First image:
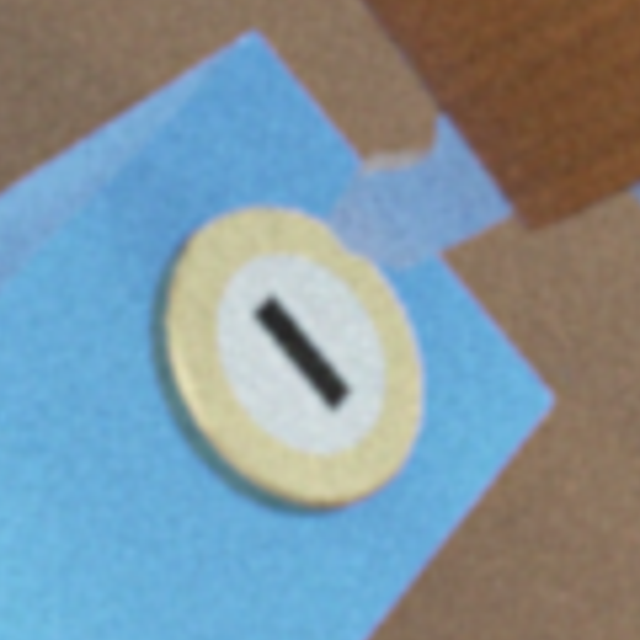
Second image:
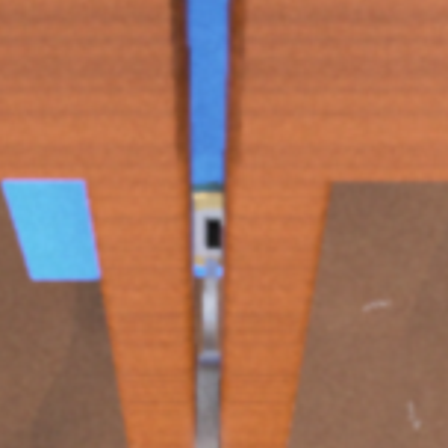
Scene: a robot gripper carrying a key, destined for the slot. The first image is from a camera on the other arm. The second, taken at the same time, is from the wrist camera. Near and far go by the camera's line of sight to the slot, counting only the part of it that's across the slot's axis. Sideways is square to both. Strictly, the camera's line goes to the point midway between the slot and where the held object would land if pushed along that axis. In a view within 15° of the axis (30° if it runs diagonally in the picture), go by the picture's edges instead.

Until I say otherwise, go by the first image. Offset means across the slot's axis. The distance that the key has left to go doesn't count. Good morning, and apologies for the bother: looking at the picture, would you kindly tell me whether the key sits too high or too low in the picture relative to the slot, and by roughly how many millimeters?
Too high, by 6 mm

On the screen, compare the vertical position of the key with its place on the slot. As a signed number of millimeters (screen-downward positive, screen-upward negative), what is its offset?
-6 mm

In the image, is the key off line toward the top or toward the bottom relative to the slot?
Toward the top

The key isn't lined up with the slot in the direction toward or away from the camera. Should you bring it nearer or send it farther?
Farther

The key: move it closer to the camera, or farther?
Farther
